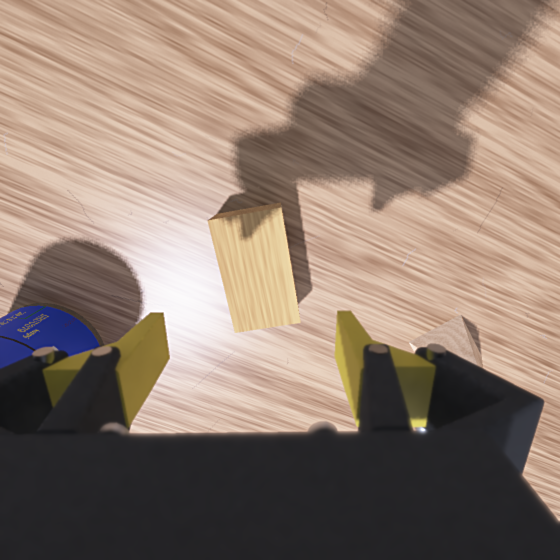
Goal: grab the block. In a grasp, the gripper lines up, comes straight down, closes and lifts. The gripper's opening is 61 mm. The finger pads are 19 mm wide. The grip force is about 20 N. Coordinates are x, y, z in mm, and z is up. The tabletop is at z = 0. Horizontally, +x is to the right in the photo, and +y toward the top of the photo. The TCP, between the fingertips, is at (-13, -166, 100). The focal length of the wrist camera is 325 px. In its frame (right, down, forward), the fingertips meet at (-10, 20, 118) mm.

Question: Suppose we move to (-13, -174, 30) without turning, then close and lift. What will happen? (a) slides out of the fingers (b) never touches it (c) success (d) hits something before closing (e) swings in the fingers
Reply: b
